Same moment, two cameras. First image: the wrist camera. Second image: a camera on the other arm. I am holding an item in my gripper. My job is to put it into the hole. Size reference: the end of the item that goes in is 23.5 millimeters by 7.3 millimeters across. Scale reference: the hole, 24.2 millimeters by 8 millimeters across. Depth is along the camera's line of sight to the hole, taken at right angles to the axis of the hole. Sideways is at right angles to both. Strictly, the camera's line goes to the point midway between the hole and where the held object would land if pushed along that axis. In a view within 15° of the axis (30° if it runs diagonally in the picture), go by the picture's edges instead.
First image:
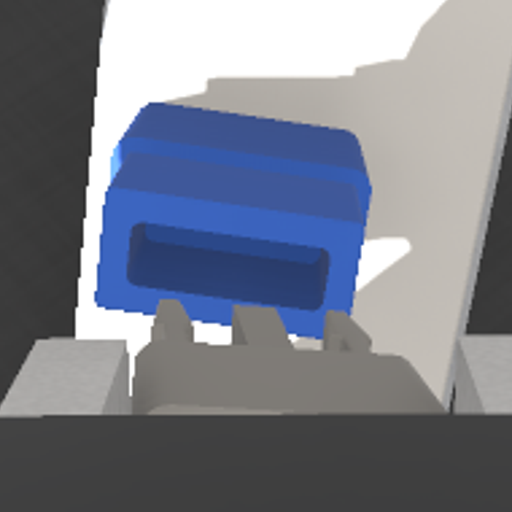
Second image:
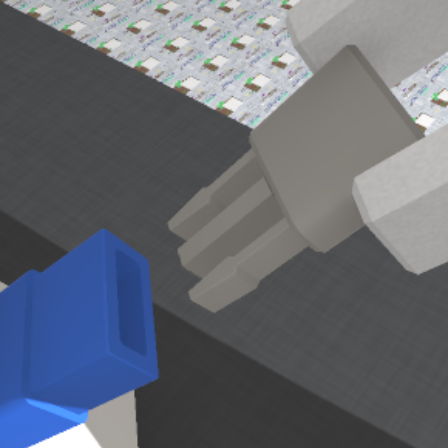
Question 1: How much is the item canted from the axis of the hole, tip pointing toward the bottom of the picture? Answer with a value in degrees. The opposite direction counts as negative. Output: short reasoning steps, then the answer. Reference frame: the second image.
Tip at (190, 266)
30 mm back along its center line: (323, 159)
If it were straight, that would be at (336, 180)
The difference has a component of 24.6 px toward the top of the picture
At about 6.02 px/mm, that's 24.6 / 6.02 = 4.1 mm
Its tail end leans asin(4.1 / 30) = 8° that way, so its tip points toward the bottom of the picture
Answer: +8
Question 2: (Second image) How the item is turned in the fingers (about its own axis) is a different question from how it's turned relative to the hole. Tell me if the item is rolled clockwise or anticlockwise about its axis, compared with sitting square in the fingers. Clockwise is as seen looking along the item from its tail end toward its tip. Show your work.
Across its tip, its midline runs from (178, 259) to (202, 273)
Square in the fingers, that would run from (178, 260) to (201, 271)
So it's rolled about 6° clockwise
Answer: Clockwise
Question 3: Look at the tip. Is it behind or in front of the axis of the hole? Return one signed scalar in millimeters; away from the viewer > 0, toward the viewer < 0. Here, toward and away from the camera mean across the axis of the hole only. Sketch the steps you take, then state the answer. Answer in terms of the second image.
The second image: tip at (190, 266), hole at (130, 300)
The first image: tip at (250, 336), hole at (228, 267)
Let g be the gap along the axis, d the offset away from the second image's camera, and s the offset downward in the second image
s ≈ 0.2 mm
In the second image it looks 13.6 mm out along the axis: 0.86 g + 0.51 d = 13.6
In the first image it looks 3.8 mm across the axis (right is positive): 0.72 d - 0.69 s = 3.8
Solving: g = 12.6 mm, d = 5.5 mm
Answer: +5.5
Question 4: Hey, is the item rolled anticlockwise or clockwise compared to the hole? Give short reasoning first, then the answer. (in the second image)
Across its tip, its midline runs from (178, 259) to (202, 273)
Matched to the hole, that would run from (178, 258) to (202, 274)
So it's rolled about 2° anticlockwise
Answer: Anticlockwise
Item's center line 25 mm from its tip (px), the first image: (277, 406)
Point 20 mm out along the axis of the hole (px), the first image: (219, 317)
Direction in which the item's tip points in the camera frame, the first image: [-0.12, -0.33, 0.94]
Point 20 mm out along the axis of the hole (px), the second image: (212, 252)
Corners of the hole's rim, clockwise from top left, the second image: (115, 246), (139, 264), (147, 358), (120, 343)
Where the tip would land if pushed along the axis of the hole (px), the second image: (142, 294)
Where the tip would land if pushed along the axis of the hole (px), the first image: (253, 303)
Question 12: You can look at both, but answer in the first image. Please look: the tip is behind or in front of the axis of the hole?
Behind
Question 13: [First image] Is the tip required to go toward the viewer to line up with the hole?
Yes
